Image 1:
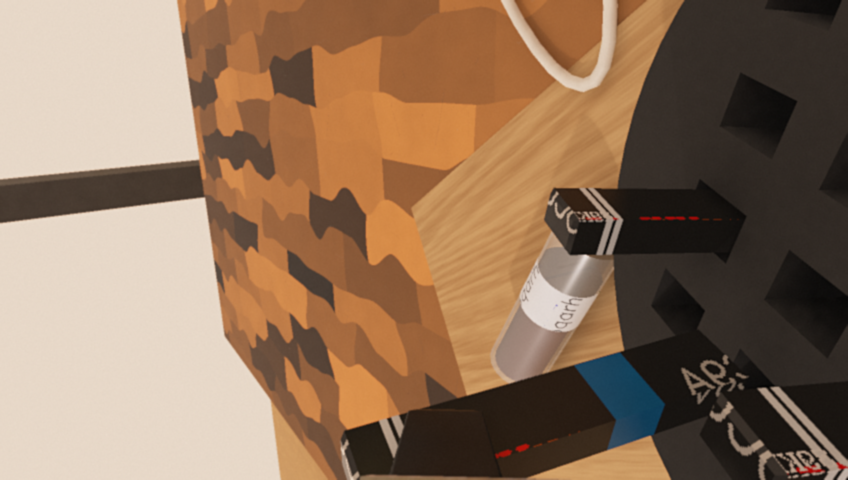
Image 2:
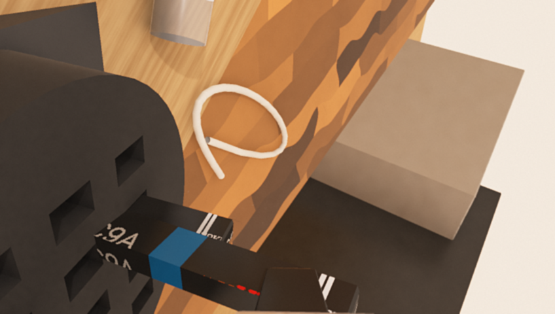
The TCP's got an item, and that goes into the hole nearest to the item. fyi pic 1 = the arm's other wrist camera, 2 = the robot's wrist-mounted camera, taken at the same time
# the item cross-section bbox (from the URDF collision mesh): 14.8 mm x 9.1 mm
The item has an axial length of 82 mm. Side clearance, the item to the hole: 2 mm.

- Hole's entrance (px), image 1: (755,398)
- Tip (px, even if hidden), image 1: (719,366)
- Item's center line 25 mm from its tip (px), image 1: (622,396)
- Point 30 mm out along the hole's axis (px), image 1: (635,409)
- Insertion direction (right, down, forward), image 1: [0.97, -0.01, 0.25]
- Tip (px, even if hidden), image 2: (111,232)
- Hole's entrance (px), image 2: (73,212)
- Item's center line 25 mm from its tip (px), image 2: (174,254)
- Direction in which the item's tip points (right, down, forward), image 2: [-0.92, -0.22, 0.33]
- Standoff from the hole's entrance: 10 mm
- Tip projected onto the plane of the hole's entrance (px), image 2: (83,224)
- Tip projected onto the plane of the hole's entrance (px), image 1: (759,363)
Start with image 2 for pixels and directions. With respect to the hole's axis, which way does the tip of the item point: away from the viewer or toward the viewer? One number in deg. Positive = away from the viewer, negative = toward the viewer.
10.5
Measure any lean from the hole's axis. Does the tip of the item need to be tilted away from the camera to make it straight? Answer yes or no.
no
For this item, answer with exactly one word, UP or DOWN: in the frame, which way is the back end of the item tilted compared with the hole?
DOWN
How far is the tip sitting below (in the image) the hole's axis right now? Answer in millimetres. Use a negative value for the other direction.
3
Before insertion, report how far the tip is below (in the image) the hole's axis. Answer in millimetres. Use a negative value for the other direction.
3
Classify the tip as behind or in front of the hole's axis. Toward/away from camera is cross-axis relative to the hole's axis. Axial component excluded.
Behind
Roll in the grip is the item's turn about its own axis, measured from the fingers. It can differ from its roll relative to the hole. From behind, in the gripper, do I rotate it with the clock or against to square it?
against
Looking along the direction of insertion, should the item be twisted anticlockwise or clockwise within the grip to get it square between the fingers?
anticlockwise
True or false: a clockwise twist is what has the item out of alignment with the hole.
True
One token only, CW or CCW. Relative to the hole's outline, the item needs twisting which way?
CCW
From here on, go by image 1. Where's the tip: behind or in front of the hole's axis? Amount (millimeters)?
In front, 4 mm
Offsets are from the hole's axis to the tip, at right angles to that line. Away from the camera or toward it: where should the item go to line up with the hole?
Away from it
